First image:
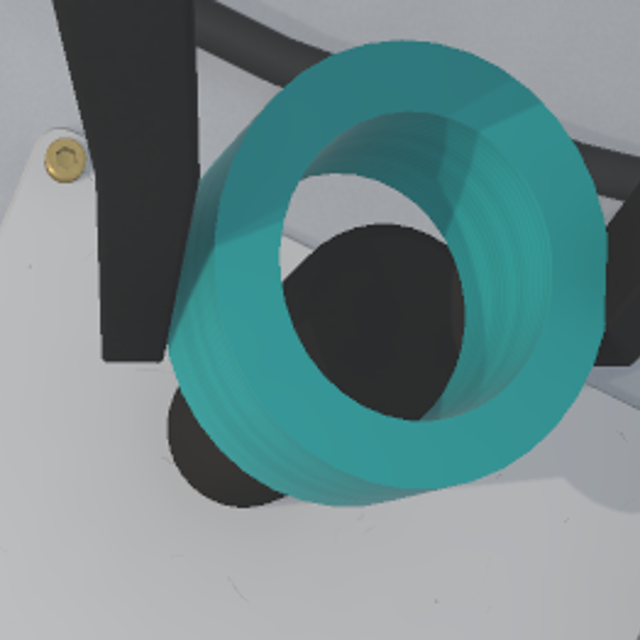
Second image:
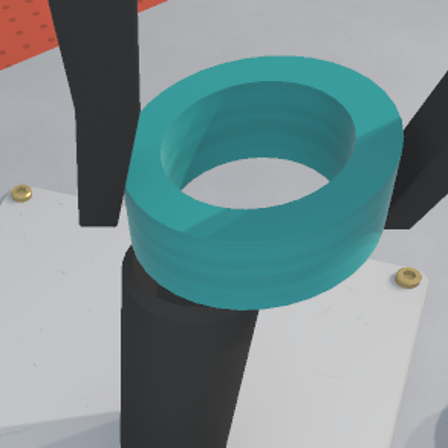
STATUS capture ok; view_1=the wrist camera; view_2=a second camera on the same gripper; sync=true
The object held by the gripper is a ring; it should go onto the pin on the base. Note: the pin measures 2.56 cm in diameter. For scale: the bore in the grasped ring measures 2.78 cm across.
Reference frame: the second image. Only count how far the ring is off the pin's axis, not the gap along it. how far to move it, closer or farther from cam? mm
closer, 2.1 mm

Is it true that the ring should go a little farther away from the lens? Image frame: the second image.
No

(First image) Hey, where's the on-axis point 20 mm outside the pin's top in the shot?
[473, 282]

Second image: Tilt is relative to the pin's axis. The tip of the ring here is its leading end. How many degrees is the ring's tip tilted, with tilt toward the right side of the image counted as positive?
7°

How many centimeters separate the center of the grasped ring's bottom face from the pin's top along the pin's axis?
0.91 cm

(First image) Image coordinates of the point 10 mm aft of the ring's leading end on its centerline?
[394, 282]

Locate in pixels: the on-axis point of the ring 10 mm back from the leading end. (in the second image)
[254, 166]

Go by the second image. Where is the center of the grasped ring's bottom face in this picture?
[252, 215]

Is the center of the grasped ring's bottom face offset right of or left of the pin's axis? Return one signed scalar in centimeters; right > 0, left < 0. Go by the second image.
0.84

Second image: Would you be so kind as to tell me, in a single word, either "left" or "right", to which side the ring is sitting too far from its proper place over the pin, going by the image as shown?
right

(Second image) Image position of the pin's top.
[194, 260]

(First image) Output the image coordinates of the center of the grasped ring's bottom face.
[345, 311]

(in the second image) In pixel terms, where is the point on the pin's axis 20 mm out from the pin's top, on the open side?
[206, 164]

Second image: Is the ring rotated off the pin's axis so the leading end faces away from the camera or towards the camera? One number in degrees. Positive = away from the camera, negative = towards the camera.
2

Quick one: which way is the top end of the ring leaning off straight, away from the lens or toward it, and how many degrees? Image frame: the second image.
Toward the lens, 2°

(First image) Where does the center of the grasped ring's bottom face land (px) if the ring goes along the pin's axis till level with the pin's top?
[316, 333]

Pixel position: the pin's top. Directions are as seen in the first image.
[391, 335]

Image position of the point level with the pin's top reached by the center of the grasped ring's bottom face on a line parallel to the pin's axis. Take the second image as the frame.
[244, 256]

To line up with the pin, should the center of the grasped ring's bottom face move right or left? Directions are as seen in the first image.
right

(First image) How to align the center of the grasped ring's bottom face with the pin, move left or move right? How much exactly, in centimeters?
0.86 cm right
